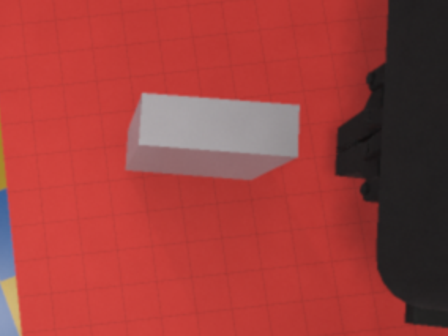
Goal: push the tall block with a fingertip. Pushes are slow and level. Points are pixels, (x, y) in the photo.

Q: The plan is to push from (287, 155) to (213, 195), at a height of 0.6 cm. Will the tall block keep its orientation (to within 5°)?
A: No
